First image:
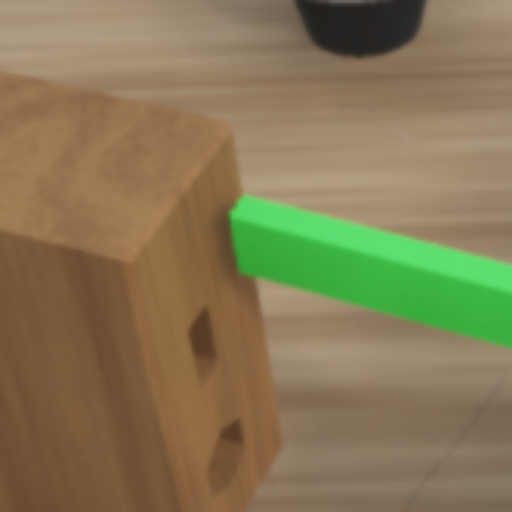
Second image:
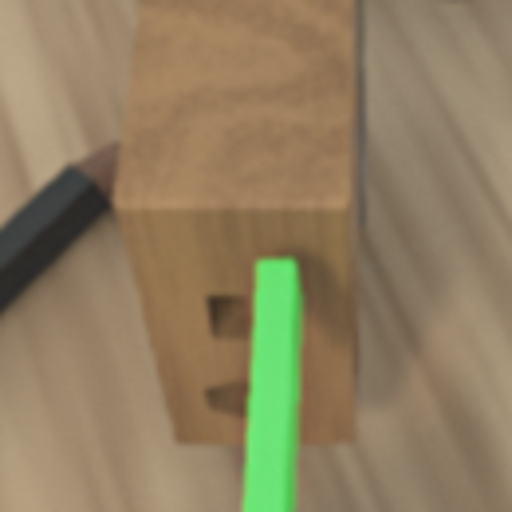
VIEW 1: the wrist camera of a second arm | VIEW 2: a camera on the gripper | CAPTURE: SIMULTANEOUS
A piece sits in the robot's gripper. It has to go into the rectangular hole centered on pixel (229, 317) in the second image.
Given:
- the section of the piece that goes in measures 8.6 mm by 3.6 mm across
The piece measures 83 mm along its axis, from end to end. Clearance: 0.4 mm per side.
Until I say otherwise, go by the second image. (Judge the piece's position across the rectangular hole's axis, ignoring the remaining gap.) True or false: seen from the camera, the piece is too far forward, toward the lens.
True
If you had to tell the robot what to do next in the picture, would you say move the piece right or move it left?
I'd say move it left.
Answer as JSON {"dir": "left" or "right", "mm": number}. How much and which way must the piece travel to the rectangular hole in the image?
{"dir": "left", "mm": 5.1}
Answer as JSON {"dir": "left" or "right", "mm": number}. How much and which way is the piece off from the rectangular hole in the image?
{"dir": "right", "mm": 5.1}
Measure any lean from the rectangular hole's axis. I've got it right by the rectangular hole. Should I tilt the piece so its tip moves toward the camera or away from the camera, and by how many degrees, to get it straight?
Tip away from the camera, 1.9°
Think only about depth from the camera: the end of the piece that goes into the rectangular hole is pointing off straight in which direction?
Toward the camera
